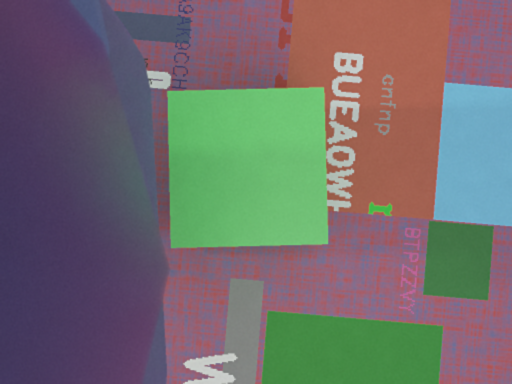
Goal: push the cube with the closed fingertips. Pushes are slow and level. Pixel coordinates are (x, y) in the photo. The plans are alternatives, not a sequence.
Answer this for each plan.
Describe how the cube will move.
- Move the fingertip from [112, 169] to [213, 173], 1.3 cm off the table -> It slides along with almost no turn.
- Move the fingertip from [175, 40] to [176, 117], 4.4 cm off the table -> It slides, and turns counterclockwise by about 20° (seen from above).
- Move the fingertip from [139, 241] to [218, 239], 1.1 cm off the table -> It slides, and turns counterclockwise by about 15° (seen from above).
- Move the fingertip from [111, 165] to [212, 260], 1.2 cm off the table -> It slides, and turns counterclockwise by about 30° (seen from above).
